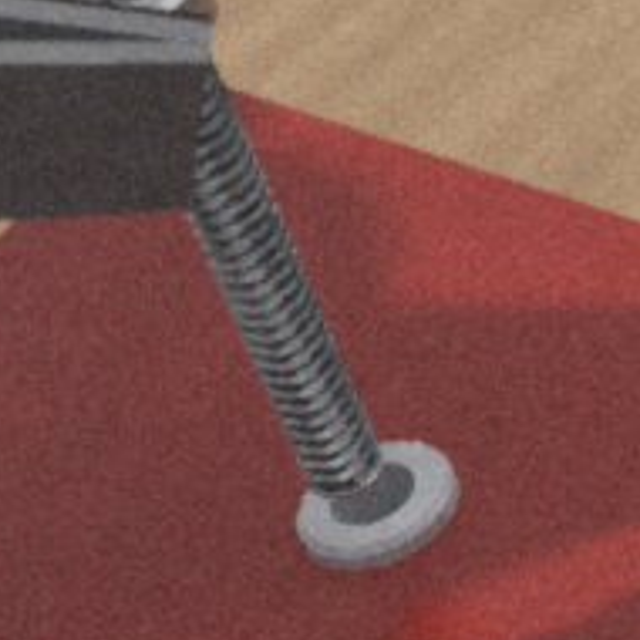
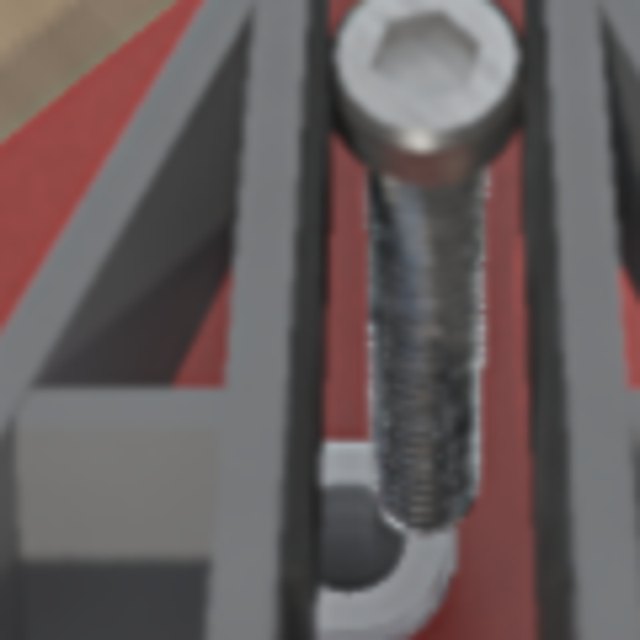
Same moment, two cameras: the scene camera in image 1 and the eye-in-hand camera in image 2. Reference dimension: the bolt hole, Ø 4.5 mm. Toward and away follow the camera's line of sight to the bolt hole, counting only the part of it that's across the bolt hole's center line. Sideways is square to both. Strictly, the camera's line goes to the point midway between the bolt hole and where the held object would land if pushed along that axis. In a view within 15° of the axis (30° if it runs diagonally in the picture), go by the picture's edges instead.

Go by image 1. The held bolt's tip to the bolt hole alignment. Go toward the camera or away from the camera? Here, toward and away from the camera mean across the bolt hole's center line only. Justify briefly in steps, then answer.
Image 1: tip at (347, 473), bolt hole at (372, 493)
Image 2: tip at (425, 489), bolt hole at (347, 537)
Let g be the gap along the axis, d the offset away from image 1's camera, and s the offset to the right in image 1
s ≈ -0.6 mm
In image 1 it looks 1.4 mm out along the axis: 0.79 g + 0.61 d = 1.4
In image 2 it looks 2.9 mm across the axis (right is positive): -0.97 d - 0.22 s = 2.9
Solving: g = 4.0 mm, d = -2.9 mm
Answer: away
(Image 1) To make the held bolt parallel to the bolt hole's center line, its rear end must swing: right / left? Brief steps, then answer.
Tip at (347, 473)
20 mm back along its center line: (205, 150)
If it were straight, that would be at (189, 154)
The difference has a component of 15.7 px right
At about 22.46 px/mm, that's 15.7 / 22.46 = 0.7 mm
Its rear end leans asin(0.7 / 20) = 2° that way, so its tip points left
Answer: left
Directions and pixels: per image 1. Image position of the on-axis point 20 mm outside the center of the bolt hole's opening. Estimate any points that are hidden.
(219, 184)
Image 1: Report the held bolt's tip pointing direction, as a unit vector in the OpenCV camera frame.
[0.23, 0.73, 0.64]
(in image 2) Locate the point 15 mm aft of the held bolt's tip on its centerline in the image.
(425, 287)
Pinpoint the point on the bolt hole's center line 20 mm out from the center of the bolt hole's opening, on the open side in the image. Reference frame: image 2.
(338, 291)
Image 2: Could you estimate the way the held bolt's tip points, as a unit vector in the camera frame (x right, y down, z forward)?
[0.00, 0.61, 0.79]
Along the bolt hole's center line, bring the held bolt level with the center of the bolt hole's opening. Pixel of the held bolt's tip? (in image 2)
(425, 533)
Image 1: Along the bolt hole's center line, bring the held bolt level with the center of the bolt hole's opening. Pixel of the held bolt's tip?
(376, 531)
